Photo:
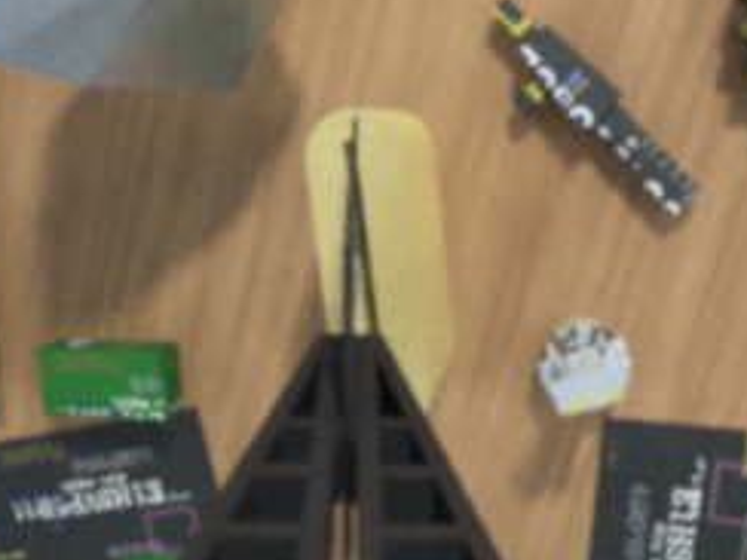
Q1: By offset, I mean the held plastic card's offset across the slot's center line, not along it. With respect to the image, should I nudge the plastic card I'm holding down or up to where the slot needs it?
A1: down
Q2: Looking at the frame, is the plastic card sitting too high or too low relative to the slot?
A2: Too high
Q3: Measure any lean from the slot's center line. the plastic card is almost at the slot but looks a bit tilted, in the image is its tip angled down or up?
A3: its tip is angled up.
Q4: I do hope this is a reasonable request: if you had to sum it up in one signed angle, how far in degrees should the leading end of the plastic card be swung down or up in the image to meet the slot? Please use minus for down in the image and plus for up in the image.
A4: -9°
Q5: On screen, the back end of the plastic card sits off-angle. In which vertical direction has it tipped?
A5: Down
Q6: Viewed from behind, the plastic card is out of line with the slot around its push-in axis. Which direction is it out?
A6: Clockwise
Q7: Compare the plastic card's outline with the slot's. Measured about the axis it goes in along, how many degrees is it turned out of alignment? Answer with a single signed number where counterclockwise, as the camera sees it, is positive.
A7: -9 degrees
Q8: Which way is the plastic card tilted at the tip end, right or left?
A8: Left
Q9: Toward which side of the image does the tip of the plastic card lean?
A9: Left
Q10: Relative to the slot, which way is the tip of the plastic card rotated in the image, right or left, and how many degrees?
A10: Left, 11 degrees
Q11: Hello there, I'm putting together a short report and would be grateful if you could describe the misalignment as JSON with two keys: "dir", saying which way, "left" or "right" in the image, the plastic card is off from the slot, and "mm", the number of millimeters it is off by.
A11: {"dir": "left", "mm": 1.1}
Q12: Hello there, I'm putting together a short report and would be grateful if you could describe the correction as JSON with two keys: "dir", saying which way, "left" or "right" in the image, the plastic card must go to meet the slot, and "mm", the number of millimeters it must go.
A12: {"dir": "right", "mm": 1.1}
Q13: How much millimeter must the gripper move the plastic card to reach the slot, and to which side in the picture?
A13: 1.1 mm to the right
